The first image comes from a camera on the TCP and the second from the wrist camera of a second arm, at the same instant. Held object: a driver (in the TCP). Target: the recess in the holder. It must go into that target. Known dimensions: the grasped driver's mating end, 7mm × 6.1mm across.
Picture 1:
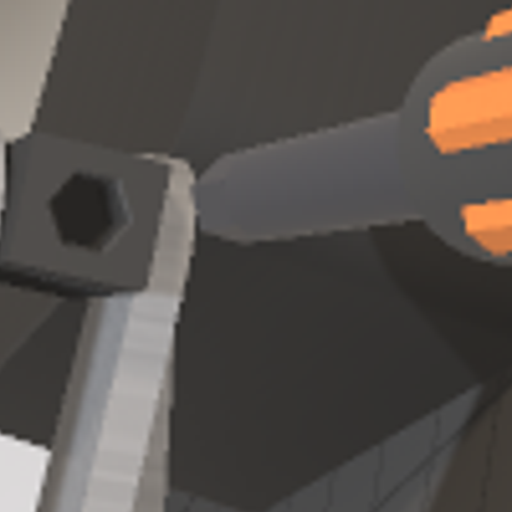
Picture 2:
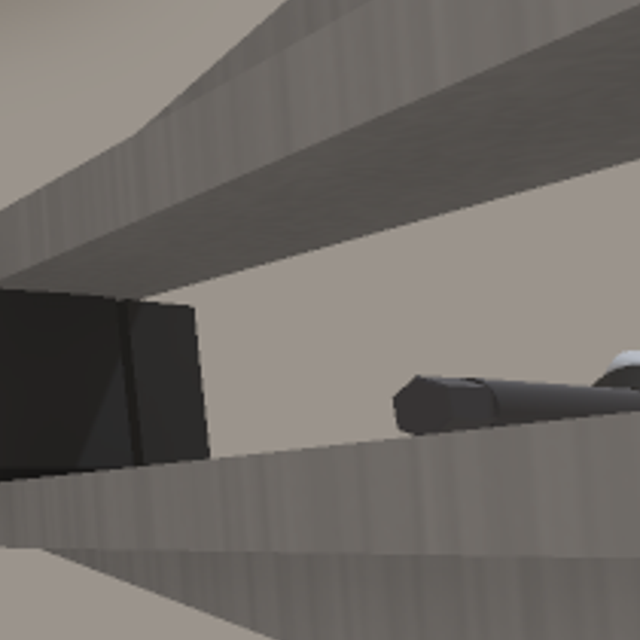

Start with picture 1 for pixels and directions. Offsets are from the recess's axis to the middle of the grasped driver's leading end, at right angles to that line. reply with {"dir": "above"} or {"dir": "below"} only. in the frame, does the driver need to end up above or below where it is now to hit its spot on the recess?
{"dir": "above"}
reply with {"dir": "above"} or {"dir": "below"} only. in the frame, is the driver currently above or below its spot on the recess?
{"dir": "below"}
